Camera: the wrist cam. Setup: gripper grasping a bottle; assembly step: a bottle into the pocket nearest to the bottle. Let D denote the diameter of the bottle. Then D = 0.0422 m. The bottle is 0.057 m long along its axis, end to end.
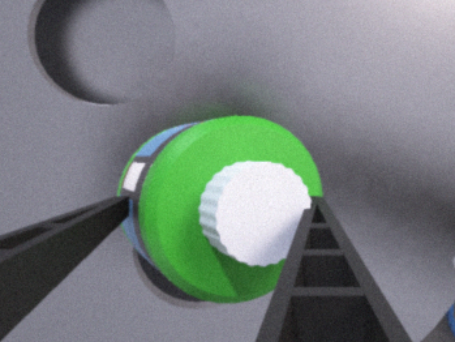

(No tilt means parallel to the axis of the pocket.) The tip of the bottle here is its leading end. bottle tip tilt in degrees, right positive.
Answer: -20

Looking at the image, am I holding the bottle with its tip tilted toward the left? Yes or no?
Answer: Yes

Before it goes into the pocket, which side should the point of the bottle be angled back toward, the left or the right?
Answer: It should be angled back toward the right.

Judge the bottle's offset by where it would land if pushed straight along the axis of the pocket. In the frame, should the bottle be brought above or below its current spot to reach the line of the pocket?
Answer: Below

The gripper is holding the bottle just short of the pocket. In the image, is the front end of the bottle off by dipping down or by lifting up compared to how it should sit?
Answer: down
